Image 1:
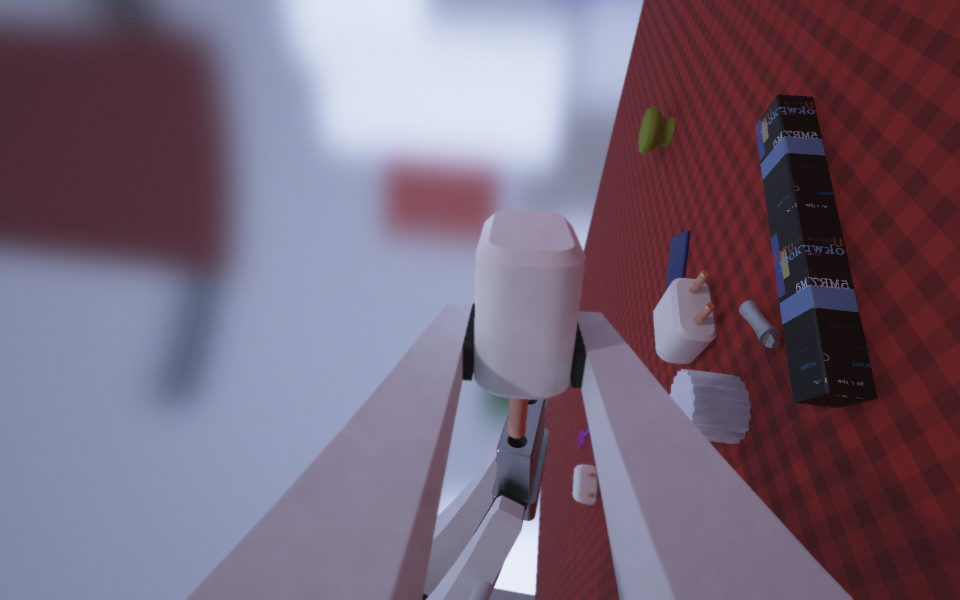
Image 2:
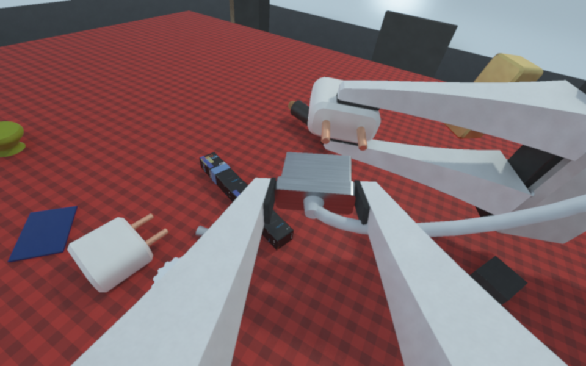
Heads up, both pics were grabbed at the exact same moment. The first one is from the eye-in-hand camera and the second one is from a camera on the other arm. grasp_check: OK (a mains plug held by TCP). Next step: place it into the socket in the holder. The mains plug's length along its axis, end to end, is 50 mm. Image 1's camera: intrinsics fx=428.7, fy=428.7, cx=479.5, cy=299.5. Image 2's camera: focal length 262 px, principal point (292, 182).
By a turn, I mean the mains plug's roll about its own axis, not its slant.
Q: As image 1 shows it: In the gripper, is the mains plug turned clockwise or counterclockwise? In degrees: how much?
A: 0°
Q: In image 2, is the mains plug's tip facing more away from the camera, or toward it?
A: toward
